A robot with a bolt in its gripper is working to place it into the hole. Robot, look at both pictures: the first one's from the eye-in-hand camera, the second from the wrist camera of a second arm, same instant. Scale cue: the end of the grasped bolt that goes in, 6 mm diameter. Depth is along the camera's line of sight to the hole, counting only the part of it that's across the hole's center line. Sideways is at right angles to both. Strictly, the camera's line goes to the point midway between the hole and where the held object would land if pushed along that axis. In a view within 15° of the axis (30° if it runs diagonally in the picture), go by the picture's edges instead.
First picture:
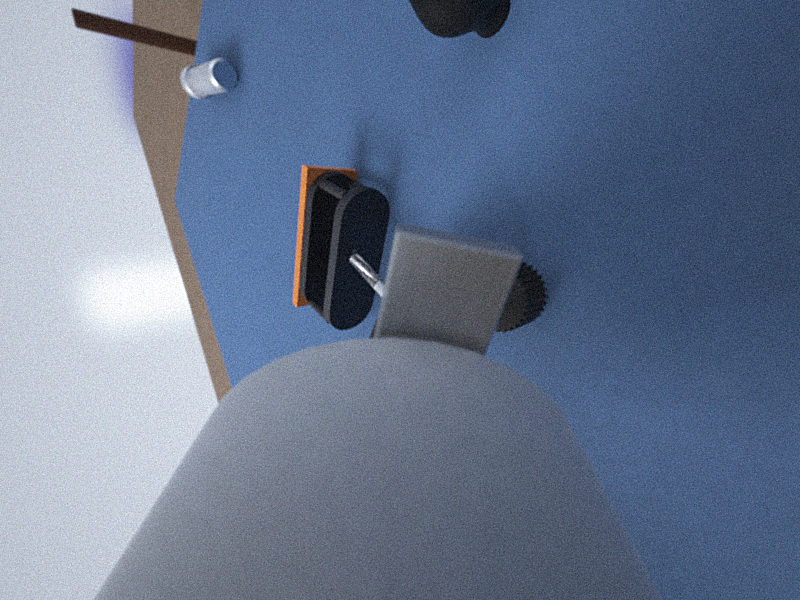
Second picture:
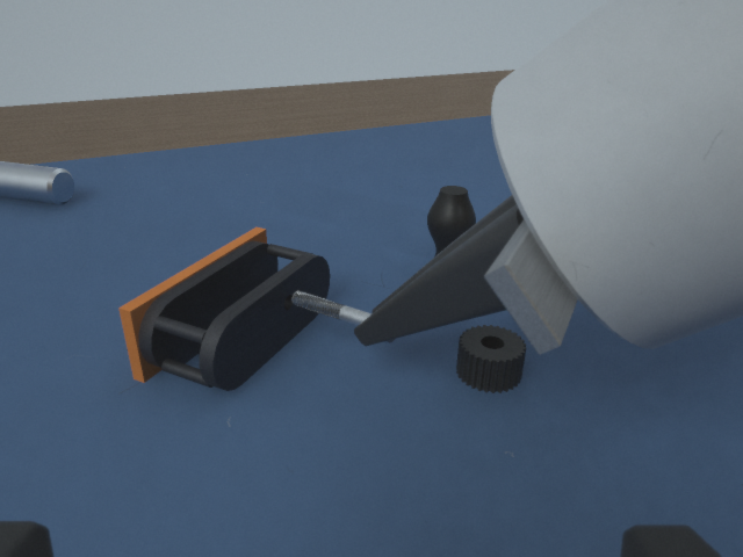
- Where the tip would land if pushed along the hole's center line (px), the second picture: (288, 295)
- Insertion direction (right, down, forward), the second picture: [-0.90, -0.22, 0.38]
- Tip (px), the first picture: (354, 258)
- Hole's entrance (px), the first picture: (355, 255)
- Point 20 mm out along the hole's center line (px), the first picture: (379, 271)
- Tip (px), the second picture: (296, 297)

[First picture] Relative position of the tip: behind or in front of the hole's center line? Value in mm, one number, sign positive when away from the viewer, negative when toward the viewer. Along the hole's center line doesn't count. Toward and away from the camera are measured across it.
-2.7

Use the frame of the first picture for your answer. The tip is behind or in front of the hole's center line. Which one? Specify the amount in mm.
2.7 mm in front
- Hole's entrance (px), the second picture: (288, 302)
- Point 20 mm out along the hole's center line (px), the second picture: (332, 314)
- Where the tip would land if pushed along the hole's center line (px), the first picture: (350, 255)

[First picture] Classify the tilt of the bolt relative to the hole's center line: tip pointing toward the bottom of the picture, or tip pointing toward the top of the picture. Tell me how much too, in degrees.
8 degrees up

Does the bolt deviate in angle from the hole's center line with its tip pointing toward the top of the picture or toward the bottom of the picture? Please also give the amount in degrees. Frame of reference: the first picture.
8 degrees up
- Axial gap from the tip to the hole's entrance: 3.7 mm
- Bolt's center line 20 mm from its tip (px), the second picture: (336, 310)
